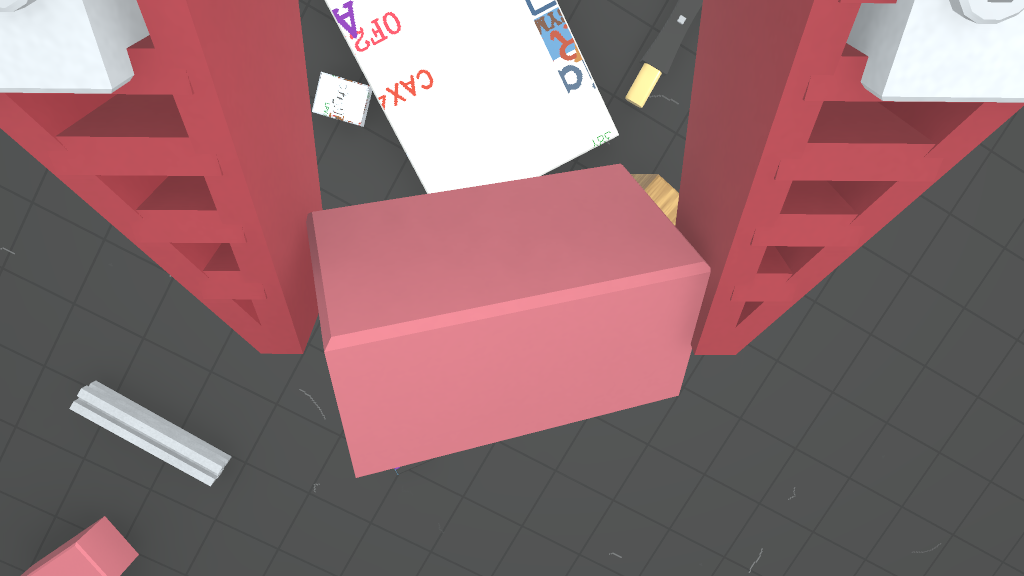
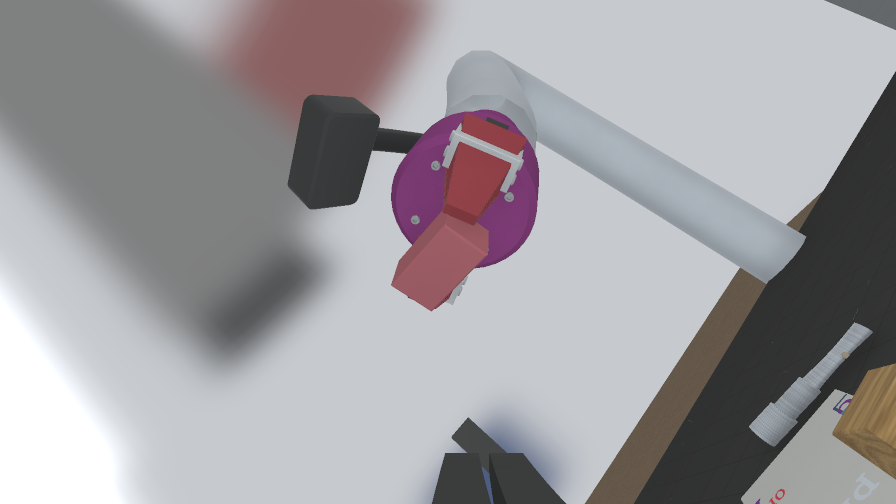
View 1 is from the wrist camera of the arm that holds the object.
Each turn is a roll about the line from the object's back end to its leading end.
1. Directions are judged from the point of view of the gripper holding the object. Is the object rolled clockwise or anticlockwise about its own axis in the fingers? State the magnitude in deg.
17.1° anticlockwise
